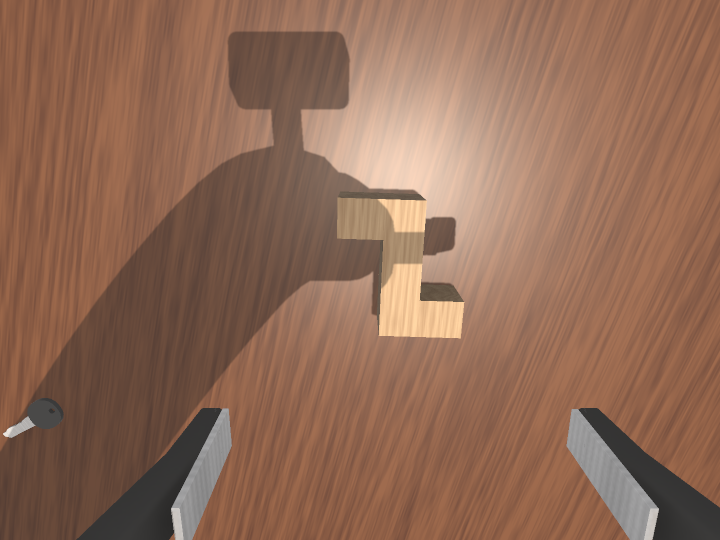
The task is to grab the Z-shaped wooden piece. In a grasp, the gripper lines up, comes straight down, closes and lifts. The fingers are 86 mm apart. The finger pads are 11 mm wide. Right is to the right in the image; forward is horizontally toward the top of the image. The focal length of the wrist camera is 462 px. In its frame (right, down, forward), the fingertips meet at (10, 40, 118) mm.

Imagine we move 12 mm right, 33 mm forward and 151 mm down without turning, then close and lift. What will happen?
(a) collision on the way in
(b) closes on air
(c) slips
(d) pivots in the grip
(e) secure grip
e
